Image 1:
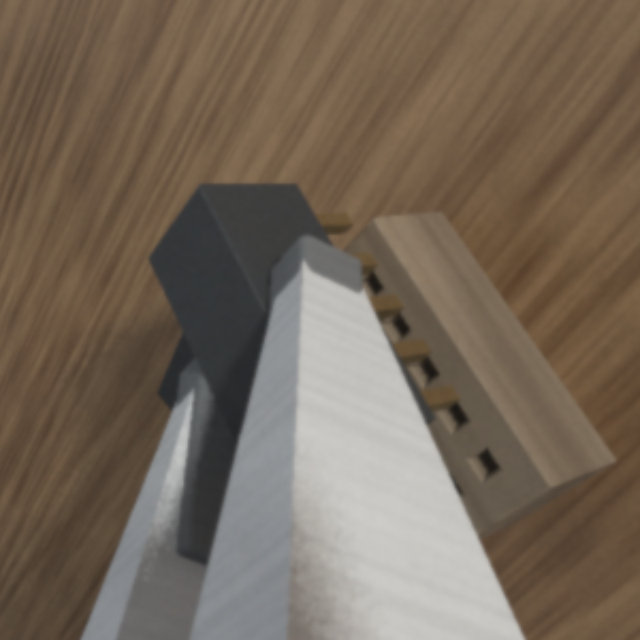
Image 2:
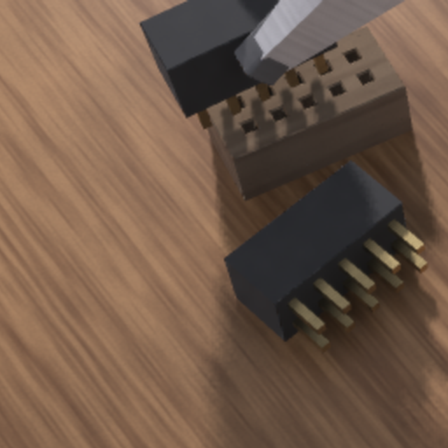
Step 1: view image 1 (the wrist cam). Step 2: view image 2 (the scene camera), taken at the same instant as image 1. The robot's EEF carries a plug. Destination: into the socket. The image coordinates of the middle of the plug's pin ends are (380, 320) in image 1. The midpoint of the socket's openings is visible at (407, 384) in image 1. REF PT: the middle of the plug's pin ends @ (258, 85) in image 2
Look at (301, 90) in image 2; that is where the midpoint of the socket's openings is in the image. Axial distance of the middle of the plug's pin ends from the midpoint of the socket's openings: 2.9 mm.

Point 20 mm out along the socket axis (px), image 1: (318, 406)
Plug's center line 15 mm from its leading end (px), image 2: (245, 48)
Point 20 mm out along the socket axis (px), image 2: (288, 37)
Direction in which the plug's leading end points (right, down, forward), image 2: [0.07, 0.46, 0.89]
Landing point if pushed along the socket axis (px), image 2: (260, 93)
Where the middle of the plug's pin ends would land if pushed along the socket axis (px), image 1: (392, 318)
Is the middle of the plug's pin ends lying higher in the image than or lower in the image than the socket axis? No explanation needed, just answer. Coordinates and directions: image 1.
Higher
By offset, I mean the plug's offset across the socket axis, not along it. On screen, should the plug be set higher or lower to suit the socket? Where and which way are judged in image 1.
lower
